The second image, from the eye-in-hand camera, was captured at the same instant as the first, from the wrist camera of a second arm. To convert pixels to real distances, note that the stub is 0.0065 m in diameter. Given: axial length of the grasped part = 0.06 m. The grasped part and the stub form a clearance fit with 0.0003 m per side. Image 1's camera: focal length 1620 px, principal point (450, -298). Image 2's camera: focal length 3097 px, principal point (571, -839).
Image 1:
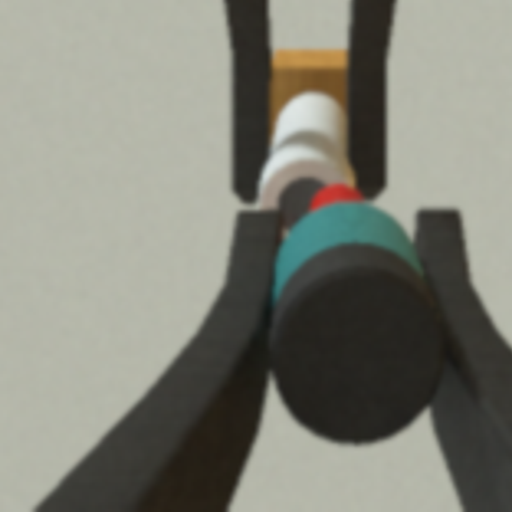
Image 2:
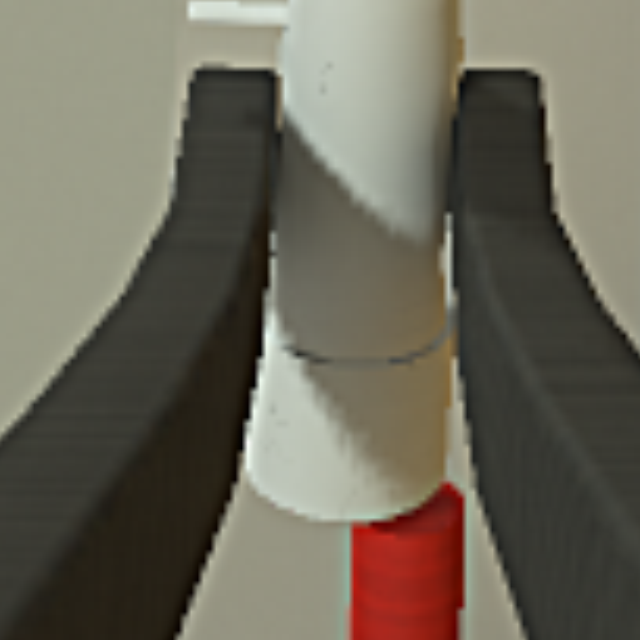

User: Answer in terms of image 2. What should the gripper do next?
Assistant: Move the grasped part 3.7 mm right. Then guide it straight on.
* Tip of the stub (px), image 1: (338, 212)
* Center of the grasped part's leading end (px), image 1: (306, 206)
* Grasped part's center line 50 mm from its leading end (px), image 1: (313, 117)
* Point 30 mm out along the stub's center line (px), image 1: (330, 159)
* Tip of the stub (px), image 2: (409, 504)
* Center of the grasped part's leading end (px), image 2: (345, 467)
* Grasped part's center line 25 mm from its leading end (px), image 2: (371, 52)
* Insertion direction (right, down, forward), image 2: [-0.03, 0.99, 0.12]
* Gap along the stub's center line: 2.3 mm
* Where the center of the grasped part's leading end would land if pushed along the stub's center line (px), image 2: (344, 505)
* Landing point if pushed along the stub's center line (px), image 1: (306, 211)
